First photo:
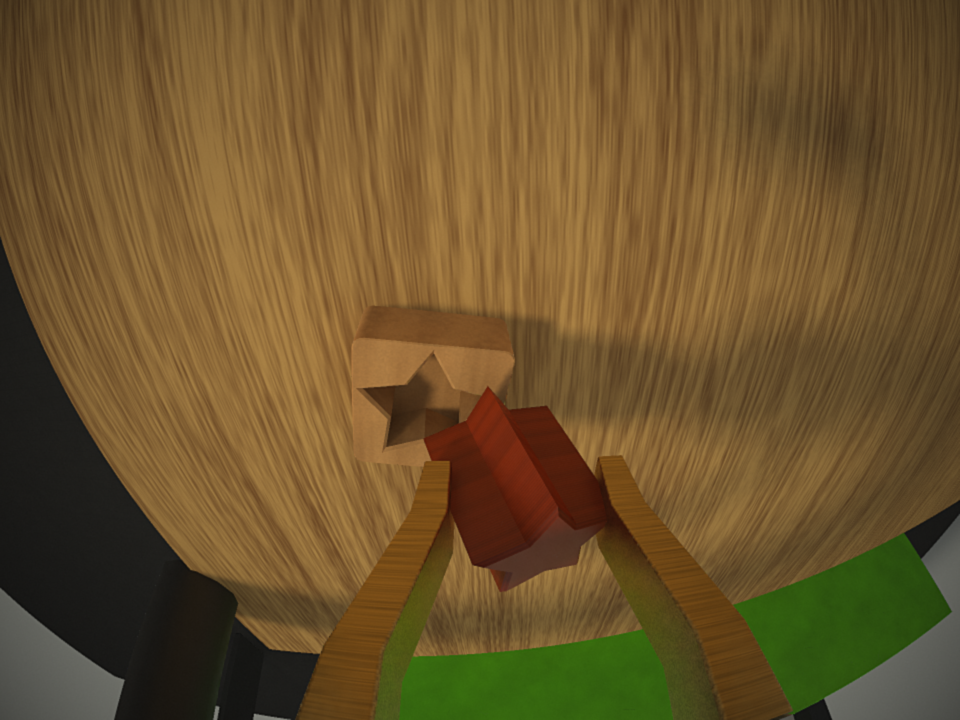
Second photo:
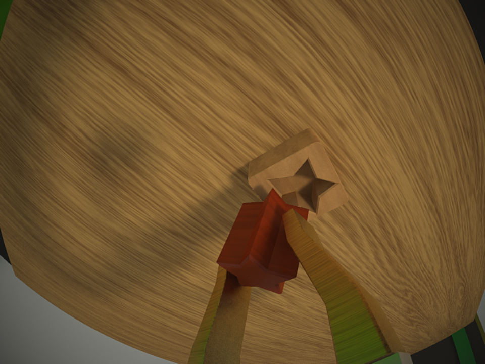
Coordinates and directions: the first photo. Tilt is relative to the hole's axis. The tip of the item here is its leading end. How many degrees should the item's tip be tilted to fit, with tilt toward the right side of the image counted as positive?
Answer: 16.4°
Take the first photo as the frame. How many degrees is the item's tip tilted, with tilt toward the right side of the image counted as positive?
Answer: -16.4°
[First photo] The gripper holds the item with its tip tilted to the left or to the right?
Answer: The tip is tilted to the left.
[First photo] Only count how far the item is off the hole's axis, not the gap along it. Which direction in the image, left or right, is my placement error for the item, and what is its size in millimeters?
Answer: Right, 17.7 mm
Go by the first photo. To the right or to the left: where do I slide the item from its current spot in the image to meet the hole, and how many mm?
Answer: To the left, 17.7 mm
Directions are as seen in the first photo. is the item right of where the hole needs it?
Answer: yes
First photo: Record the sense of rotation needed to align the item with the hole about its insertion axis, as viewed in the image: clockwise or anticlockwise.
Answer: clockwise
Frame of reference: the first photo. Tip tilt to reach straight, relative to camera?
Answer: 4.8° away from the camera.
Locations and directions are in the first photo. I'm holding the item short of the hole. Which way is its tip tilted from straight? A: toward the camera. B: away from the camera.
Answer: A
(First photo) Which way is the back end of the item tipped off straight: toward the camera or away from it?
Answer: The back end is tipped away from the camera.
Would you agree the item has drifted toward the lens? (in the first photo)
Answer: No
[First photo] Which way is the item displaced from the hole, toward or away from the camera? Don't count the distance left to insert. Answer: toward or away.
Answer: away
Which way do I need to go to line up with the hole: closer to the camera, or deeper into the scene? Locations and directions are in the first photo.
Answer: Closer to the camera.
